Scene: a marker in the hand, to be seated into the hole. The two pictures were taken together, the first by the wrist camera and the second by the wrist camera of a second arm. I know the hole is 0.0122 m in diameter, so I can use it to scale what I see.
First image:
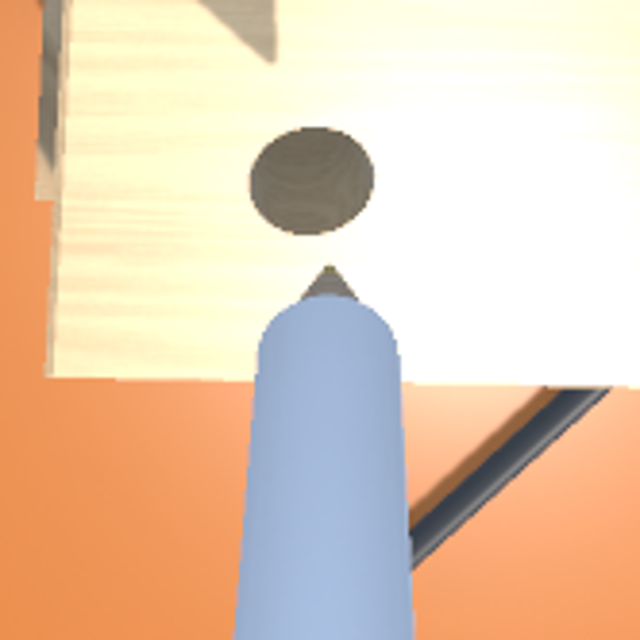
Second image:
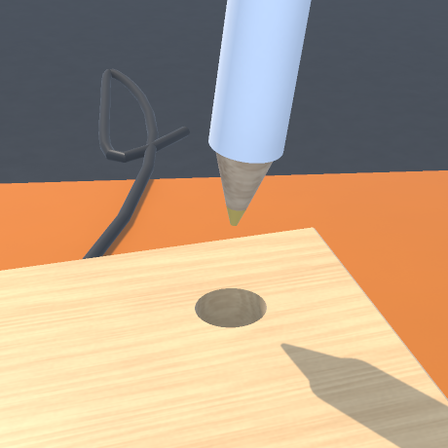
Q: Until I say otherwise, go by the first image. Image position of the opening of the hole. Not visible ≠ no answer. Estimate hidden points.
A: (311, 181)
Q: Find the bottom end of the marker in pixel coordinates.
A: (329, 270)
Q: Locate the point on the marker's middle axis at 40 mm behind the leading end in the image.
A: (325, 570)
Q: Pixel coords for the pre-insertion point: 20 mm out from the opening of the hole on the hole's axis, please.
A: (332, 307)
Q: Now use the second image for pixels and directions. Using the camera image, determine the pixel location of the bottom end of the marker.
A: (233, 224)
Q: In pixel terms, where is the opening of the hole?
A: (230, 307)
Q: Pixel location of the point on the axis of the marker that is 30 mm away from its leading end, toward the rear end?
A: (262, 45)
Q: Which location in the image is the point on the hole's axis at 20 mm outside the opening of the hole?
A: (230, 201)
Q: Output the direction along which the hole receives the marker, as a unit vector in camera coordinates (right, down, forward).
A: [-0.04, 0.88, 0.47]
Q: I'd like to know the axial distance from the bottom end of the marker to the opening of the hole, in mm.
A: 16.7 mm
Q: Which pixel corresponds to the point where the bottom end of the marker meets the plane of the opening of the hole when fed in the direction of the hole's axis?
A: (233, 311)
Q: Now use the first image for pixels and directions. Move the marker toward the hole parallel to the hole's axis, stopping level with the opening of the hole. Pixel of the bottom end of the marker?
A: (312, 169)
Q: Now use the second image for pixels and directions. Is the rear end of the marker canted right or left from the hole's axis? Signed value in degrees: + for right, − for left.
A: 8
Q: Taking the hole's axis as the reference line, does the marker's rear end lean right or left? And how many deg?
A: Right, 8°
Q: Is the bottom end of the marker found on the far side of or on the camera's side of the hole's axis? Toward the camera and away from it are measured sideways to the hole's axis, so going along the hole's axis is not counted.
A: Camera's side
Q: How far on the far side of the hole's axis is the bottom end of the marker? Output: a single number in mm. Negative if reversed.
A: -1.4
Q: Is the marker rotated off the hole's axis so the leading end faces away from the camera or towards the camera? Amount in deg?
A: Away, 3°
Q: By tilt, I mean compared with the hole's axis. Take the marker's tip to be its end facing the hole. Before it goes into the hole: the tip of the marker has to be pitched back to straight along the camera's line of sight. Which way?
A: Toward the lens
